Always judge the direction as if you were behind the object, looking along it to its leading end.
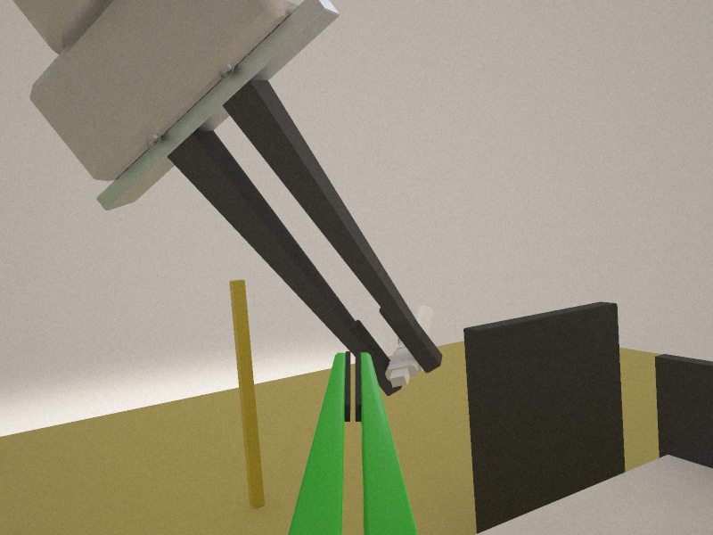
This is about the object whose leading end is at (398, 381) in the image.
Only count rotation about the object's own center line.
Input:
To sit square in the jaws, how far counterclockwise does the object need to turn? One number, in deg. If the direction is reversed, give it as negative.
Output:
-19.3
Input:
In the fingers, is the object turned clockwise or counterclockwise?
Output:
Counterclockwise
